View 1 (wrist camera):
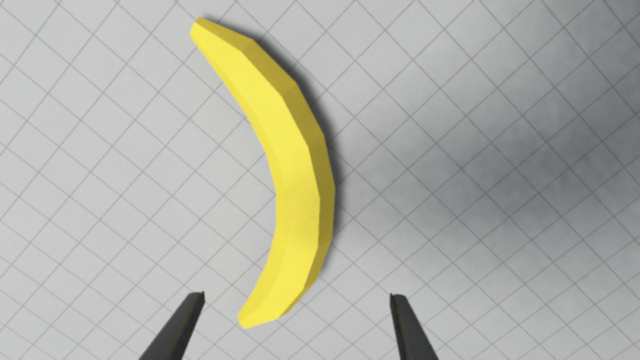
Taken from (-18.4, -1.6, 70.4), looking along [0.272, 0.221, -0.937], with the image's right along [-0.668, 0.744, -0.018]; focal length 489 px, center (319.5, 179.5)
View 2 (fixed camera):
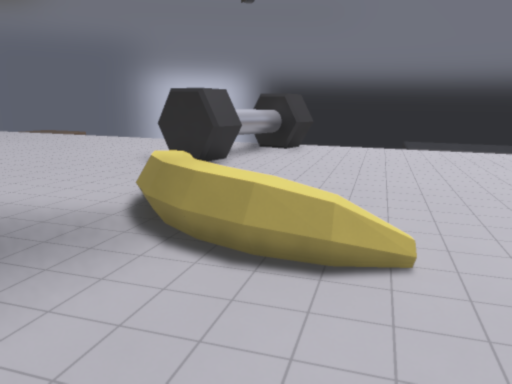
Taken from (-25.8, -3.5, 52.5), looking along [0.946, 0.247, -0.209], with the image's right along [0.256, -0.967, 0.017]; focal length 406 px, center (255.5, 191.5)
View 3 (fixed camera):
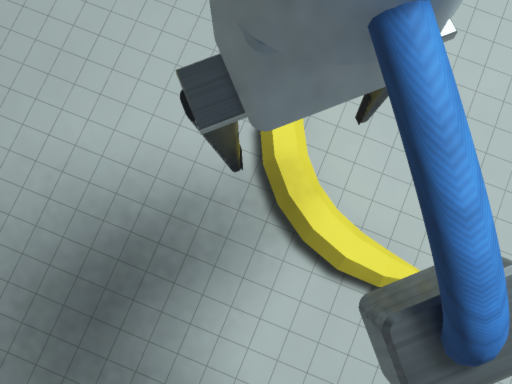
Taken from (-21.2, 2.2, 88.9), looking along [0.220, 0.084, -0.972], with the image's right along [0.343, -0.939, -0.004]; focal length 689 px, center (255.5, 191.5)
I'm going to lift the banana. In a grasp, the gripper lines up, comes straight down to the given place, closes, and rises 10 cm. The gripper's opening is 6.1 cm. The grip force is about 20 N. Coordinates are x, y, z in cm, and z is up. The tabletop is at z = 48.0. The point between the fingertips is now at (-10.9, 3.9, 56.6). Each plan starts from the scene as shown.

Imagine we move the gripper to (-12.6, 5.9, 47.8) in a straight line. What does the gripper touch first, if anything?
The banana

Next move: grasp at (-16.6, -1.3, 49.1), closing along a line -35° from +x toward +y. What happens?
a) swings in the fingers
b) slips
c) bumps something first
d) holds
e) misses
c

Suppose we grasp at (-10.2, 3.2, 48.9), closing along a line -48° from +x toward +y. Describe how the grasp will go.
It's held firmly, and lifts cleanly.

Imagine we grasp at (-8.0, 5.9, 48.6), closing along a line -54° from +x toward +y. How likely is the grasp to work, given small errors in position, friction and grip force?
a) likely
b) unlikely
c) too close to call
a

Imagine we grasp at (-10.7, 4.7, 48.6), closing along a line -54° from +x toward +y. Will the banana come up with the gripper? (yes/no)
yes
